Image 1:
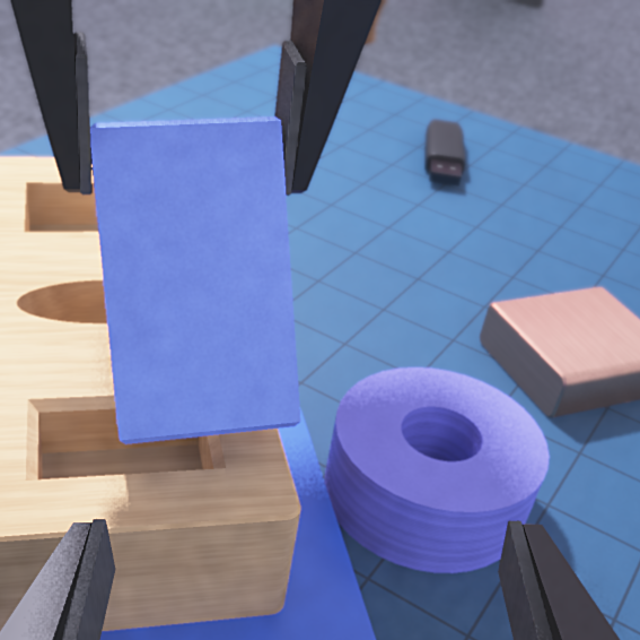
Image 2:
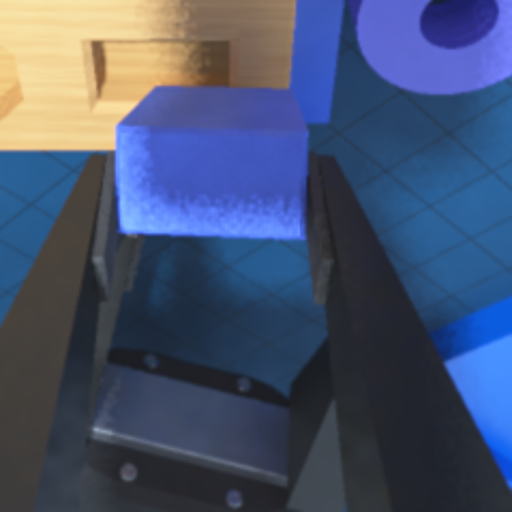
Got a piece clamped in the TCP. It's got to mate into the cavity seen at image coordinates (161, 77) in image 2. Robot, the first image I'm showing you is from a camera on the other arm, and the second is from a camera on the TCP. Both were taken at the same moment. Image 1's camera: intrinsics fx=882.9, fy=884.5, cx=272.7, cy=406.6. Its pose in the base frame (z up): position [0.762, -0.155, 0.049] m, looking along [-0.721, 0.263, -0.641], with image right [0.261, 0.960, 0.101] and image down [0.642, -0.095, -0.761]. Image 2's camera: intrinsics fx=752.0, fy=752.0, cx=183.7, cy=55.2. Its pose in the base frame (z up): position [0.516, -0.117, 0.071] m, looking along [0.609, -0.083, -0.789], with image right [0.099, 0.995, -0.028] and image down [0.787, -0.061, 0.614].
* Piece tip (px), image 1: (205, 427)
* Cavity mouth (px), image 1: (124, 432)
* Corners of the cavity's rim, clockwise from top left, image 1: (37, 404), (201, 397), (214, 461), (36, 472)
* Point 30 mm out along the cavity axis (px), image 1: (122, 306)
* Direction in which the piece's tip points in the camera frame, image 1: [0.07, 0.99, 0.15]
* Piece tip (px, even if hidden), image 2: (222, 125)
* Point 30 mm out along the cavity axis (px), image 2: (154, 167)
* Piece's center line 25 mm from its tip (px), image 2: (217, 146)
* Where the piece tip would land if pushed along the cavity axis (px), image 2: (222, 103)
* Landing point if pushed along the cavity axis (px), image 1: (203, 457)
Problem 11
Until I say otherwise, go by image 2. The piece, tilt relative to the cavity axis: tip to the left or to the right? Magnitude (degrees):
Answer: 4 degrees right
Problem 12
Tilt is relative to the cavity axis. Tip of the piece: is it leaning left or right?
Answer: Right.
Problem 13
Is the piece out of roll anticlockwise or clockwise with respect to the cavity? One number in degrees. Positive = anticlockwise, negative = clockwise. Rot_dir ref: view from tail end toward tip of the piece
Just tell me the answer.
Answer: 0
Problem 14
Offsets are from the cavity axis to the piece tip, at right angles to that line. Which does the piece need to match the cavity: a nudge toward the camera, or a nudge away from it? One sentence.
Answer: It needs a nudge toward the camera.
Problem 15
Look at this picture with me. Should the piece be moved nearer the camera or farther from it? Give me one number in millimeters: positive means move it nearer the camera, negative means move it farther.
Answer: +7.8 mm
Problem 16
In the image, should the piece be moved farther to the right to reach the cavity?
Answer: No
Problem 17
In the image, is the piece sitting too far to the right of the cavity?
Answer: Yes
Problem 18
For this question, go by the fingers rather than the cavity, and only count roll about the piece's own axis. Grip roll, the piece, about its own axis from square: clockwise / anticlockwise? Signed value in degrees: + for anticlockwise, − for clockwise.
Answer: -1
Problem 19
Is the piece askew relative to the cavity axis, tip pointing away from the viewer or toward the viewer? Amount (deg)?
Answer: 33 degrees away
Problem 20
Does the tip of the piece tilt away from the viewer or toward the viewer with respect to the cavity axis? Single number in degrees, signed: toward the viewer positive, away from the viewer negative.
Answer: -33
